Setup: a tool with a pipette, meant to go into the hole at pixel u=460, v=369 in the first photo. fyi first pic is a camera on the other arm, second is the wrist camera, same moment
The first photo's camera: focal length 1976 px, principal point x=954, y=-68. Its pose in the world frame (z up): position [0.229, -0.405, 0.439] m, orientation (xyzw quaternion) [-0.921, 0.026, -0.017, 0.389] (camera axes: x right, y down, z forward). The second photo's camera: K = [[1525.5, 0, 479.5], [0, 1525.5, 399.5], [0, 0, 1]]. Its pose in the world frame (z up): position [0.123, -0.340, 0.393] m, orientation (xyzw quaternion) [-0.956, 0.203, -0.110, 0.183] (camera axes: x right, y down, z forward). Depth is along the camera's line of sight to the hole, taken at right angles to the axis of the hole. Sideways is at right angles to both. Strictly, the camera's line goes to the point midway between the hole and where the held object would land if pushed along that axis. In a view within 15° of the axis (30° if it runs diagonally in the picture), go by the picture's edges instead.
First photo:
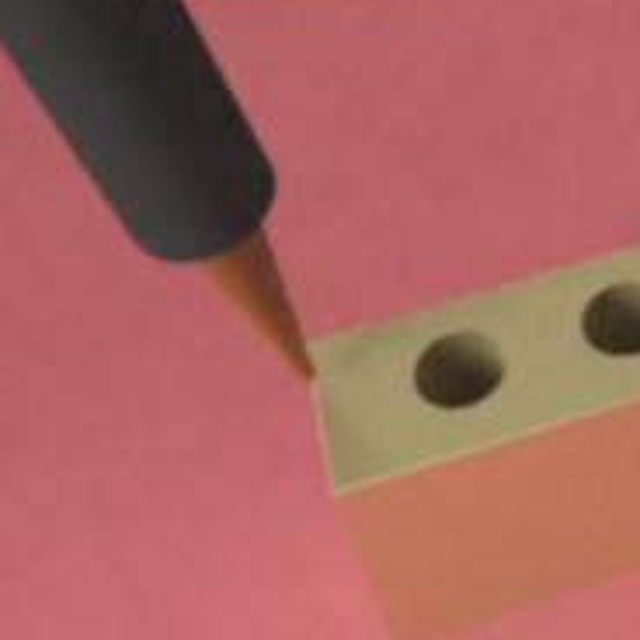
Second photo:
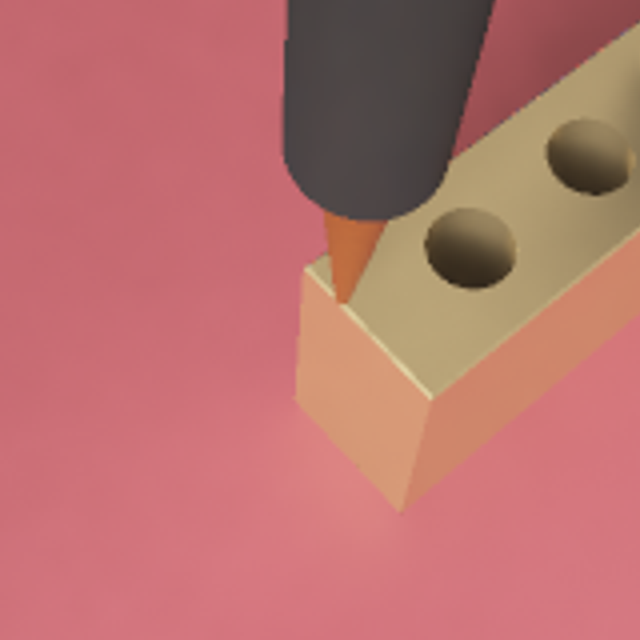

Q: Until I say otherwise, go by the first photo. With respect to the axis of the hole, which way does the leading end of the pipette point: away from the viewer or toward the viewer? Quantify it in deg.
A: away, 5 degrees
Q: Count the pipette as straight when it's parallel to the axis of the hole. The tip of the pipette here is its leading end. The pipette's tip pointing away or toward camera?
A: away
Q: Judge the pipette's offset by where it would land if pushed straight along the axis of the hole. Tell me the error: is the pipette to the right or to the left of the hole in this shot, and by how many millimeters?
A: To the left, 16.3 millimeters
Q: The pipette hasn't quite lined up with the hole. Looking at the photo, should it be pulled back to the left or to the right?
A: It should be pulled back to the right.
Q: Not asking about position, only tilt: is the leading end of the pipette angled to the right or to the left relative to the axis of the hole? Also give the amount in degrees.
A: right, 5 degrees
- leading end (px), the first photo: x=308, y=374
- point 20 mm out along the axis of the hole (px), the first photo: x=431, y=269
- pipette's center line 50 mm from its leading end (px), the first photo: x=165, y=139
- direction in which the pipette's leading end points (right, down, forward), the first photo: [0.03, 0.64, 0.77]
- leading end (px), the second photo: x=342, y=296
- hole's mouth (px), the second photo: x=471, y=248
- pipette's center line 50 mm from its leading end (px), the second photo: x=376, y=84
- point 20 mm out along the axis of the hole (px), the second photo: x=495, y=157
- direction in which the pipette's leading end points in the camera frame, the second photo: [-0.14, 0.29, 0.95]
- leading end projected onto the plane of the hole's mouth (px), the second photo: x=341, y=305
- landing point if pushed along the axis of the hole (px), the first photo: x=312, y=385
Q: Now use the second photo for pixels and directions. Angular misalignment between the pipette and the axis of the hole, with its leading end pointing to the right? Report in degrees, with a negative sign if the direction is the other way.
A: -1
